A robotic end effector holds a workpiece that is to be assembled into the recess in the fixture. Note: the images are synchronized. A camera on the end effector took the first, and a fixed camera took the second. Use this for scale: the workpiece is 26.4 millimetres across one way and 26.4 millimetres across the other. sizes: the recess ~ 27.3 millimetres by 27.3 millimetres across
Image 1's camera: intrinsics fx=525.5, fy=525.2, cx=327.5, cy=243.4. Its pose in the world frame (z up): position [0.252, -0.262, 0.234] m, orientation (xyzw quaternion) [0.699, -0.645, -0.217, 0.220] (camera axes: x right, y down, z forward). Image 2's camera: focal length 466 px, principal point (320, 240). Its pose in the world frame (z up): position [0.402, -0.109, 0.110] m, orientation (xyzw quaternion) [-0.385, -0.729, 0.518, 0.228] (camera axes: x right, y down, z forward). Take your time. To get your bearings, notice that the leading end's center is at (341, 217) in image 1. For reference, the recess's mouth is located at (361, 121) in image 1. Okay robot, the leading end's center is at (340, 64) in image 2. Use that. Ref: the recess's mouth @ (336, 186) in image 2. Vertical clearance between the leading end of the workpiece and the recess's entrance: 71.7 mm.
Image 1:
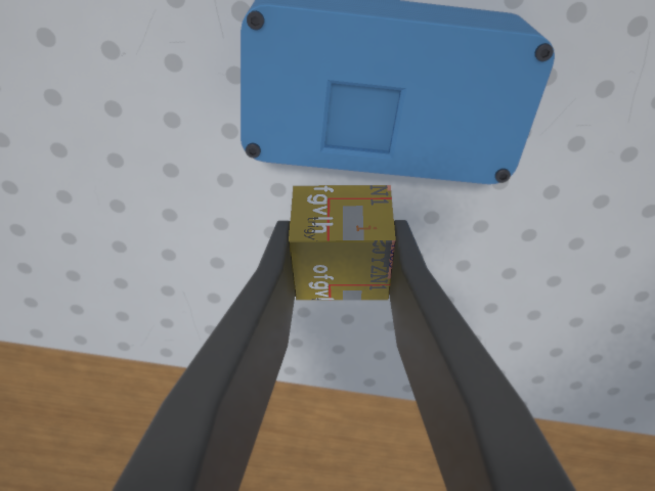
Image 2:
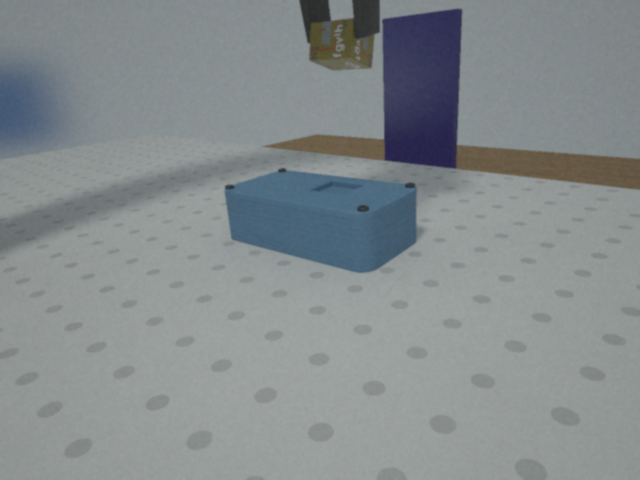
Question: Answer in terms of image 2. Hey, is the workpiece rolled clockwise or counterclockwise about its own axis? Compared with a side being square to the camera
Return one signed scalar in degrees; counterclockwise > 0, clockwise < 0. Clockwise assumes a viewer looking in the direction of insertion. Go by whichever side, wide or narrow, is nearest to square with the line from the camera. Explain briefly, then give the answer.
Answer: Across its leading end, its midline runs from (321, 66) to (361, 63)
Square to the camera, that would run from (317, 63) to (364, 66)
So it's rolled about 30° clockwise
Final answer: -30
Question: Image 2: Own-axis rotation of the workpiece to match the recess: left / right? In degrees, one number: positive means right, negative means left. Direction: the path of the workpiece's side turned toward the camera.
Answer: -7
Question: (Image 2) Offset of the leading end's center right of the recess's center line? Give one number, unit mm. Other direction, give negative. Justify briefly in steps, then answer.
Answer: Leading end at (340, 64), recess at (336, 186)
Gap along the axis ≈ 71.7 mm
Pushed straight in, it lands at (346, 187)
Its miss has a component of 10.4 px right
Scale that way ≈ 1.59 px/mm
Offset = 10.4 / 1.59 = 6.5 mm
Final answer: 6.5
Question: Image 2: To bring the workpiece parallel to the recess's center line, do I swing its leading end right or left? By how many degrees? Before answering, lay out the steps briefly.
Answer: Leading end at (340, 64)
20 mm back along its center line: (343, 27)
If it were straight, that would be at (339, 26)
The difference has a component of 4.5 px right
At about 1.8 px/mm, that's 4.5 / 1.8 = 2.5 mm
Its back end leans asin(2.5 / 20) = 7° that way, so its leading end points left
Final answer: 7° right
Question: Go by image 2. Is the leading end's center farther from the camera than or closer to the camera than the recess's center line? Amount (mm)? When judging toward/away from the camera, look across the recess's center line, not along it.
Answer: 4.9 mm closer
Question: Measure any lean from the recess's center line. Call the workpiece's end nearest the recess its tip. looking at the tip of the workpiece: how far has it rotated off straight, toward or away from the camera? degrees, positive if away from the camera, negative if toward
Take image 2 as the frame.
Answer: -13°
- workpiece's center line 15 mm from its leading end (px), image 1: (341, 258)
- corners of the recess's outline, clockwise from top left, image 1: (331, 84), (401, 92), (389, 155), (324, 149)
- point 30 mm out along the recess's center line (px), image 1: (364, 155)
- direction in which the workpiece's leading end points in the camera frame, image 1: [0.01, -0.77, 0.64]
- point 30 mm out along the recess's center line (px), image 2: (333, 138)
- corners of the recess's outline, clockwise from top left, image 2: (305, 188), (332, 179), (366, 183), (340, 193)
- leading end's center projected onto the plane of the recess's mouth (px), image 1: (341, 119)
